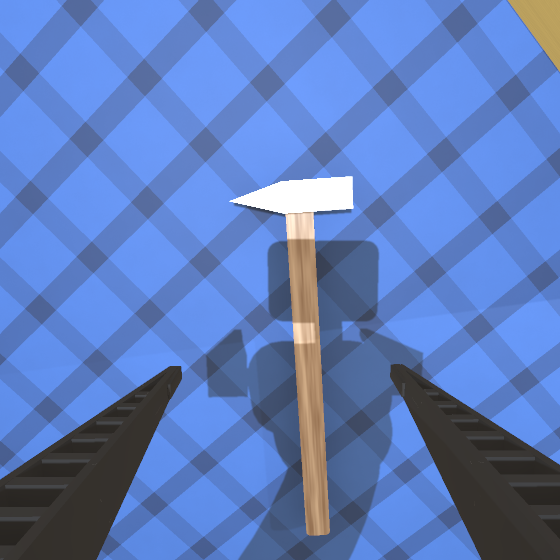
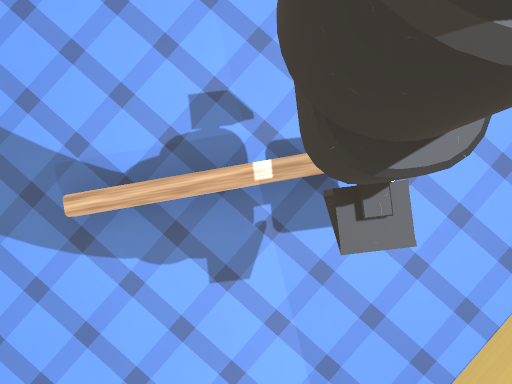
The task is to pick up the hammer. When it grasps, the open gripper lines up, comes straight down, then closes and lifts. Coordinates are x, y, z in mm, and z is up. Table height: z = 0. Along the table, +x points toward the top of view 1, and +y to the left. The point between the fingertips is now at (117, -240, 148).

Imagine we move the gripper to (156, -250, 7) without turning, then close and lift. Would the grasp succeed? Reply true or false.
true
